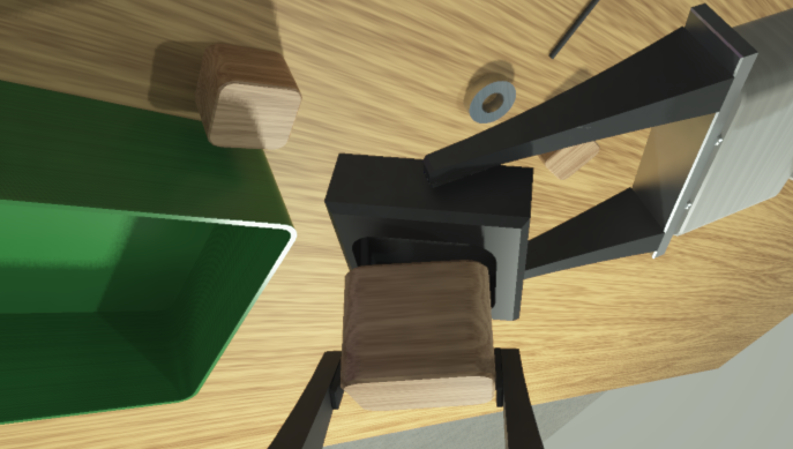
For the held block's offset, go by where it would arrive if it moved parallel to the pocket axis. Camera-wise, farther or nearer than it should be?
Nearer

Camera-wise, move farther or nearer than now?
Farther

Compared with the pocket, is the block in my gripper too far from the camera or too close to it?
It's too close to the camera.

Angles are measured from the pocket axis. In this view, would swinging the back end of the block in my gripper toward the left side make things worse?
No

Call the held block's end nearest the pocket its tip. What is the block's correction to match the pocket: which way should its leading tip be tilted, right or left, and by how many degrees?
Right, 10 degrees

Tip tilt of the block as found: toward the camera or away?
As found, the tip is tilted 6° toward the camera.

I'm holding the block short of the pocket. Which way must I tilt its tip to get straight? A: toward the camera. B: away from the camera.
B

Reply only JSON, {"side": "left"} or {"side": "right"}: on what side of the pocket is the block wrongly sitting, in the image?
{"side": "left"}

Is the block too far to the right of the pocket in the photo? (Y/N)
N

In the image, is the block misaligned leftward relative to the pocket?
Yes
